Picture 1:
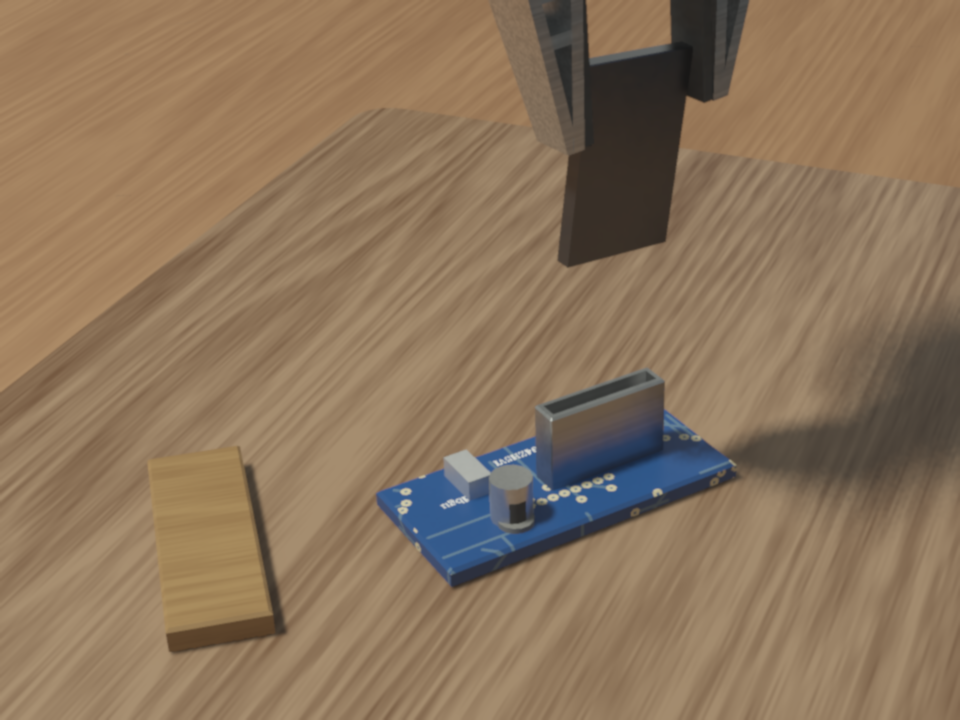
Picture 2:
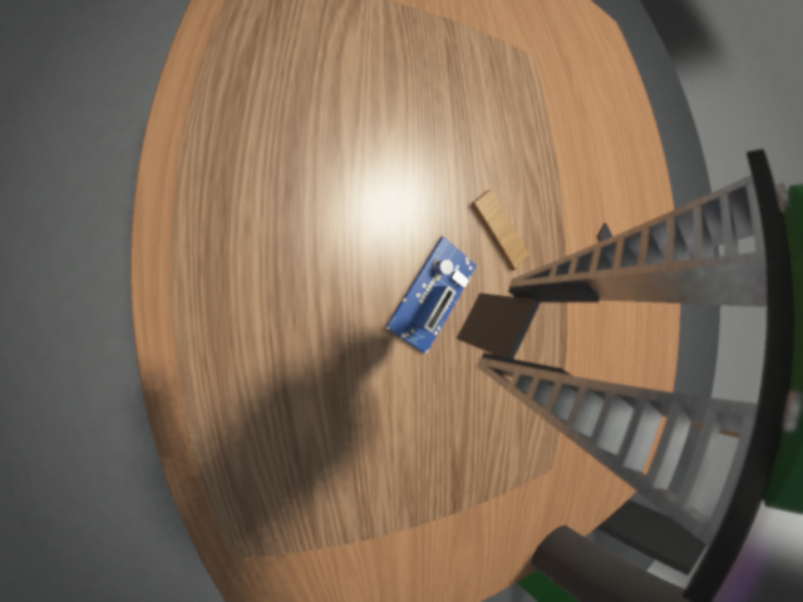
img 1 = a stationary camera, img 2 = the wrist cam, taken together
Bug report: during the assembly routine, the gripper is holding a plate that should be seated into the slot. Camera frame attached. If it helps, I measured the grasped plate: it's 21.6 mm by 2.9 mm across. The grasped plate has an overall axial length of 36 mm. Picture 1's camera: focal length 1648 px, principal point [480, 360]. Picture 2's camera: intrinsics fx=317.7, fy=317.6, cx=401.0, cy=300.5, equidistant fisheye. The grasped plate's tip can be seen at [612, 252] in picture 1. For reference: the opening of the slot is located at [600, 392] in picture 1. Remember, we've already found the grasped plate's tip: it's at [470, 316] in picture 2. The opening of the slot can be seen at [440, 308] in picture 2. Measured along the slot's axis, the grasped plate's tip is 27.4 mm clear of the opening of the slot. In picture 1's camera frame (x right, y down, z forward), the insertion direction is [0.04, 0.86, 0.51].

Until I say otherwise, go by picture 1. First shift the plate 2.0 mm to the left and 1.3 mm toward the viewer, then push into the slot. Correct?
Not yet. Tilt the plate's back end 6 deg to the left, pivoting on its tip. Twist it 5 deg clockwise, as seen from its back end. Then make that move, and push it straight in.
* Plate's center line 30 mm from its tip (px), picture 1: [633, 86]
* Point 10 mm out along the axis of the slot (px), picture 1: [600, 343]
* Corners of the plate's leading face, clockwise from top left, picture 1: [556, 261], [654, 236], [665, 242], [567, 268]
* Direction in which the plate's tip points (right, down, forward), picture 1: [-0.07, 0.86, 0.50]
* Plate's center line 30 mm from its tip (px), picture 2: [513, 328]
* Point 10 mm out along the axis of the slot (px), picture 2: [451, 310]
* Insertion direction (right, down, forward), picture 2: [-0.38, -0.03, 0.92]
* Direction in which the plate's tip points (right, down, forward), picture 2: [-0.30, -0.08, 0.95]
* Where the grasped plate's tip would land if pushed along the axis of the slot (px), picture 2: [438, 313]
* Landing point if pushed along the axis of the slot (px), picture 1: [611, 388]

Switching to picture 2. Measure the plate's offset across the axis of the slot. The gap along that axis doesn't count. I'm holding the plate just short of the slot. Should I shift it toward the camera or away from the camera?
I should shift it away from the camera.
